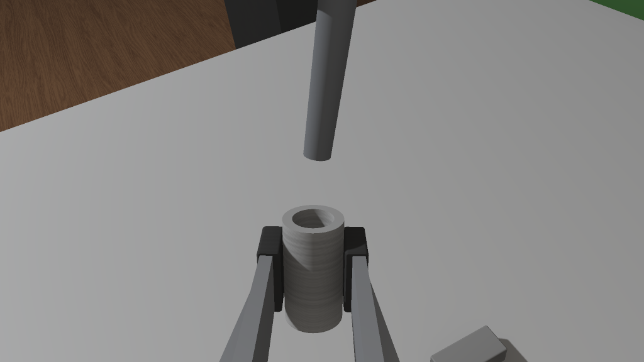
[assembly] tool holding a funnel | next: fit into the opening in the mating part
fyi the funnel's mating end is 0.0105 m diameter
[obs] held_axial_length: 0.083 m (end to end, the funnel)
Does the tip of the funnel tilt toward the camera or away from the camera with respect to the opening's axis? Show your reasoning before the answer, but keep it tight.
Tip at (317, 155)
30 mm back along its center line: (330, 56)
If it were straight, that would be at (316, 54)
The difference has a component of 0.8 px toward the camera
At about 0.59 px/mm, that's 0.8 / 0.59 = 1.4 mm
Its rear end leans asin(1.4 / 30) = 3° that way, so its tip points away from the camera
Final answer: away

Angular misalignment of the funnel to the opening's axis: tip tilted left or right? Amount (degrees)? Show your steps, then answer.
Tip at (317, 155)
30 mm back along its center line: (330, 56)
If it were straight, that would be at (316, 54)
The difference has a component of 13.2 px right
At about 3.58 px/mm, that's 13.2 / 3.58 = 3.7 mm
Its rear end leans asin(3.7 / 30) = 7° that way, so its tip points left
Final answer: left, 7°

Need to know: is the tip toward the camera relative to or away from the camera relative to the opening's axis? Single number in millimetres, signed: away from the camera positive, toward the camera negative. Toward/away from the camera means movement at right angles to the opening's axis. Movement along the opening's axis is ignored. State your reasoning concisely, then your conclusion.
Tip at (317, 155), opening at (313, 218)
Gap along the axis ≈ 22.2 mm
Pushed straight in, it lands at (317, 220)
Its miss has a component of 2.6 px toward the camera
Scale that way ≈ 1.43 px/mm
Offset = 2.6 / 1.43 = 1.8 mm
Final answer: -1.8
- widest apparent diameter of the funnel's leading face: 28 px
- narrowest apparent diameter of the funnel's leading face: 11 px
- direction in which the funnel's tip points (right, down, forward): [-0.12, 0.90, 0.42]
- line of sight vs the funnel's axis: 68°
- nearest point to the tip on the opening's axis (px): (312, 153)
